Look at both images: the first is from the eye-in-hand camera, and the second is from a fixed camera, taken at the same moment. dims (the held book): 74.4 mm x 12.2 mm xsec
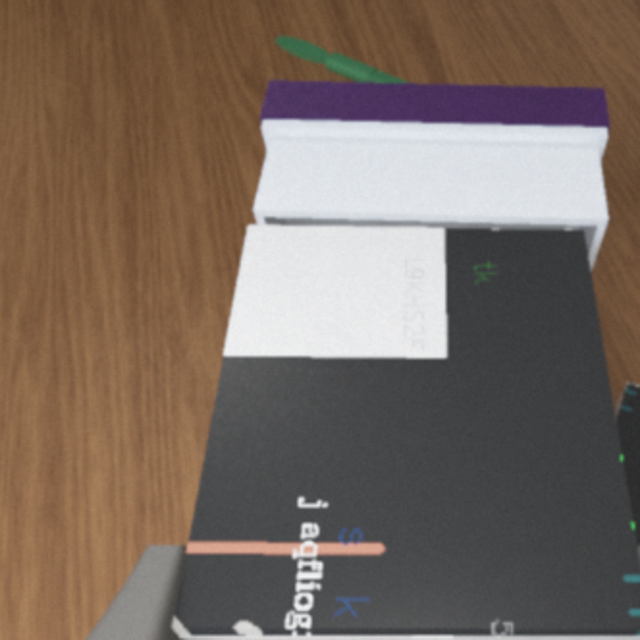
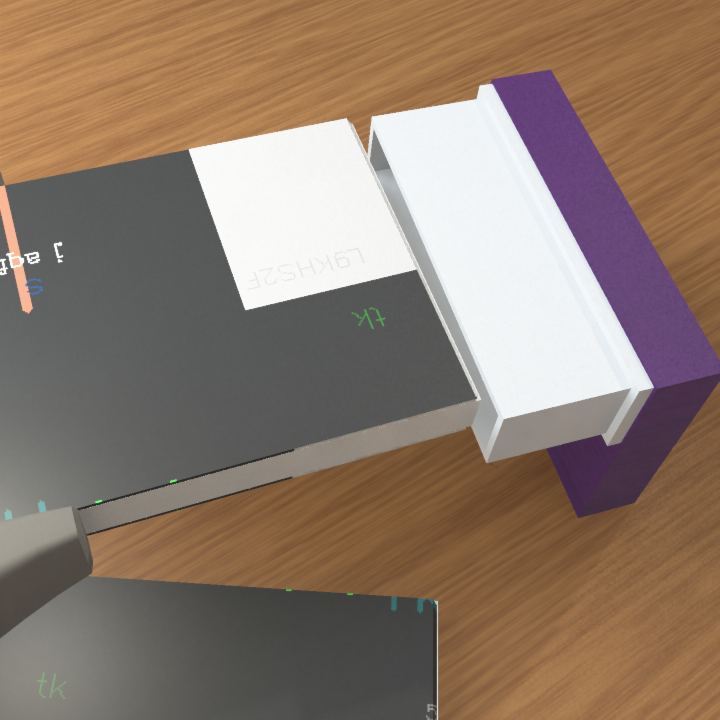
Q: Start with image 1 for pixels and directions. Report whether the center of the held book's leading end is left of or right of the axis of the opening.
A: left
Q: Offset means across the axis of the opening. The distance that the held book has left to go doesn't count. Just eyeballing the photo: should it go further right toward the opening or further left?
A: It should go further right.
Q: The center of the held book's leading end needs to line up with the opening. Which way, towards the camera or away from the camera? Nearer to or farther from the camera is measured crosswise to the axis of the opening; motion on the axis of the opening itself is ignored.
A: away
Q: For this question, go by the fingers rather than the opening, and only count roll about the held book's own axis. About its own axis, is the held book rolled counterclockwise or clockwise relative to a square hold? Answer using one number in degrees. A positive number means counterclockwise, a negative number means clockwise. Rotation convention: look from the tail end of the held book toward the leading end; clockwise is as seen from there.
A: -1
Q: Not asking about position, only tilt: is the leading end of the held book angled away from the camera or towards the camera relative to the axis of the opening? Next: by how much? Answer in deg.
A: 0°
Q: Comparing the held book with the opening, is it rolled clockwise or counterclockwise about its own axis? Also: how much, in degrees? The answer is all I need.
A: clockwise, 1°
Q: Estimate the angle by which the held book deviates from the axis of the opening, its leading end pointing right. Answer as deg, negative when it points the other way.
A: -2
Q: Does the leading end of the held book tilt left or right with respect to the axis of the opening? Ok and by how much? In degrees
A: left, 2°
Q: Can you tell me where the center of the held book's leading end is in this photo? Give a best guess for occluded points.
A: (416, 245)
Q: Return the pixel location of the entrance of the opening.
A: (429, 245)
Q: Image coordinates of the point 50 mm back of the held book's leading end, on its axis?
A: (415, 432)
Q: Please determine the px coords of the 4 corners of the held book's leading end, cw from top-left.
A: (252, 225), (580, 229), (570, 263), (262, 260)
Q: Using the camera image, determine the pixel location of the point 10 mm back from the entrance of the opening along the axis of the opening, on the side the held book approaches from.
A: (428, 276)
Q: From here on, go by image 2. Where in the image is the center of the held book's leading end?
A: (407, 263)
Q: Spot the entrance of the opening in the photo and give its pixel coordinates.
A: (425, 280)
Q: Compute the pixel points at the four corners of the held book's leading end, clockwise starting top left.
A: (351, 122), (480, 397), (470, 423), (348, 154)
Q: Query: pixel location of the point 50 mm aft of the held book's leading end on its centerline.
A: (171, 319)
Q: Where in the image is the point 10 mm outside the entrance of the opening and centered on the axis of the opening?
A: (380, 289)
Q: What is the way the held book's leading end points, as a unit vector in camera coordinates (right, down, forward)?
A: [0.94, -0.24, 0.24]
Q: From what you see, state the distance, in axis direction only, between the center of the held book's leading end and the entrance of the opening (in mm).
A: 3 mm
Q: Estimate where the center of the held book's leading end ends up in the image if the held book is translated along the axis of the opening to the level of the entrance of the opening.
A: (423, 260)
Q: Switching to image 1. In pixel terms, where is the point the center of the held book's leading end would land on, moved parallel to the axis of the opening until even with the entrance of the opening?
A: (417, 234)
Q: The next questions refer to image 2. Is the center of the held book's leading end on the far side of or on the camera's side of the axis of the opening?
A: camera's side
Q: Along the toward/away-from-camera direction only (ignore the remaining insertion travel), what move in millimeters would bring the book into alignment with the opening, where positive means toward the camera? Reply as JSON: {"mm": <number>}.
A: {"mm": -1}
